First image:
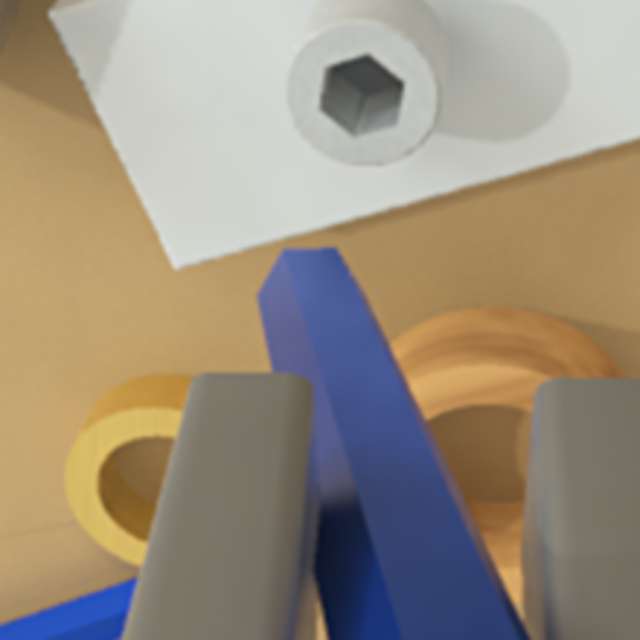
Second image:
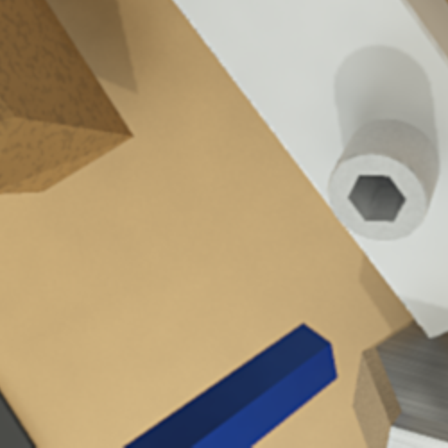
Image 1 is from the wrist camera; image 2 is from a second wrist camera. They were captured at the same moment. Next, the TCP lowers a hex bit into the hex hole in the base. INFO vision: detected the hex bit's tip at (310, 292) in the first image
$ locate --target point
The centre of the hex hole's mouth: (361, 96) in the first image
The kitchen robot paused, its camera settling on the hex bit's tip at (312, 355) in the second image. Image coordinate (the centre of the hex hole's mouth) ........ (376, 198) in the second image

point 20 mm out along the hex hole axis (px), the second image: (344, 272)
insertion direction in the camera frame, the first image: [0.09, -0.53, 0.85]
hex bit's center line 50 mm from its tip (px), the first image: (386, 515)
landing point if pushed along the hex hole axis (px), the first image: (365, 102)
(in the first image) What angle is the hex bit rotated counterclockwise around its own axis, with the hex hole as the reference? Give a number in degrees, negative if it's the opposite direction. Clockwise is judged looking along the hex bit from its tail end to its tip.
-21
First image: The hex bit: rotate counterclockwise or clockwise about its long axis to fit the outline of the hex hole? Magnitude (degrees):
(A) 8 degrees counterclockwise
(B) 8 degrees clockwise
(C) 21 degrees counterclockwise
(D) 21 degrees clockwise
C
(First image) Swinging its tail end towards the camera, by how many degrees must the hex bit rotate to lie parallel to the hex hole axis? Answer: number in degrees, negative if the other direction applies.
-20
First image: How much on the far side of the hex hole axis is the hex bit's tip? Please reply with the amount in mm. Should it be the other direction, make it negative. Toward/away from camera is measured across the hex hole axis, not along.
0.6
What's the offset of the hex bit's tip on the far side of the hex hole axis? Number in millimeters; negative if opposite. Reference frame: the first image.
0.6
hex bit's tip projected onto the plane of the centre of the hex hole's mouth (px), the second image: (380, 195)
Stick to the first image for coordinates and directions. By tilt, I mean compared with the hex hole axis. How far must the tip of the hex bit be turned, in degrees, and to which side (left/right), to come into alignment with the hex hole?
8 degrees, right
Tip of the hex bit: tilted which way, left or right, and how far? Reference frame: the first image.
8° to the left
